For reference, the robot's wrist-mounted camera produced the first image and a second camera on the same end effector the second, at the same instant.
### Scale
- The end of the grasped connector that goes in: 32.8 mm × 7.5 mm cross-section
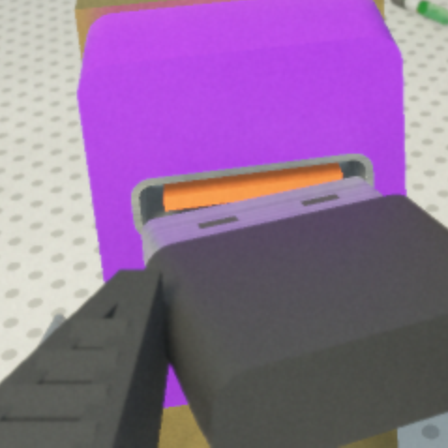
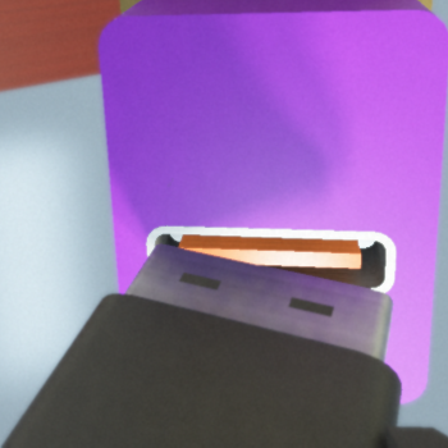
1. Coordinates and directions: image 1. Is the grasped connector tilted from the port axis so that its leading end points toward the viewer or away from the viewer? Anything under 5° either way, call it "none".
away
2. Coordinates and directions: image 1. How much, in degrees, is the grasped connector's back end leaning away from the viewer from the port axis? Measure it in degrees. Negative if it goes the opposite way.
-10
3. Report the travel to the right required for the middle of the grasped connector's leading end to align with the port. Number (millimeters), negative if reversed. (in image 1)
0.0
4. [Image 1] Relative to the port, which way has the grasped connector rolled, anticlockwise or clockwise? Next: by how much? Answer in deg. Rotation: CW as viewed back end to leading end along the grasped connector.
2° clockwise
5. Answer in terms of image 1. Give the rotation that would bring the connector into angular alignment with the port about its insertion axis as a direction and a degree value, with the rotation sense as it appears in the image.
anticlockwise 2 deg
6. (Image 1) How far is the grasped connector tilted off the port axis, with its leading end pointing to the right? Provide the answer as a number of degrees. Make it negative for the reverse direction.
-14
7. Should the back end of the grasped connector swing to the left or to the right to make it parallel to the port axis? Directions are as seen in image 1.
left
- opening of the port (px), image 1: (255, 195)
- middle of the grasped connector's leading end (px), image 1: (259, 222)
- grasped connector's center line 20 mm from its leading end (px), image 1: (310, 283)
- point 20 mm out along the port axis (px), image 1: (268, 283)
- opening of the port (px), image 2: (267, 260)
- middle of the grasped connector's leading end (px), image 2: (266, 286)
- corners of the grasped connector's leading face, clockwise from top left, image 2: (152, 240), (394, 292), (389, 336), (156, 281)
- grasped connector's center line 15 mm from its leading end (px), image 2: (231, 372)
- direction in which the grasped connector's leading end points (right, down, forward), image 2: [0.37, -0.45, 0.81]
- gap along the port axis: 6.7 mm
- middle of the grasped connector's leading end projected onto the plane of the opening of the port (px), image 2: (267, 261)
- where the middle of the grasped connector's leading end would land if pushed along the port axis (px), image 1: (255, 195)
